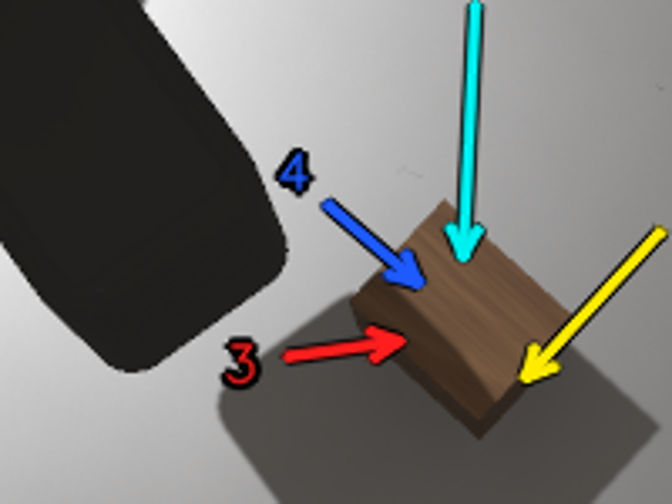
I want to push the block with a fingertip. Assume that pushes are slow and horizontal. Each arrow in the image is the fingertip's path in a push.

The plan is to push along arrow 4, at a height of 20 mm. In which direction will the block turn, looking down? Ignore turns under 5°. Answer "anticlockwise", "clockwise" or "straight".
straight
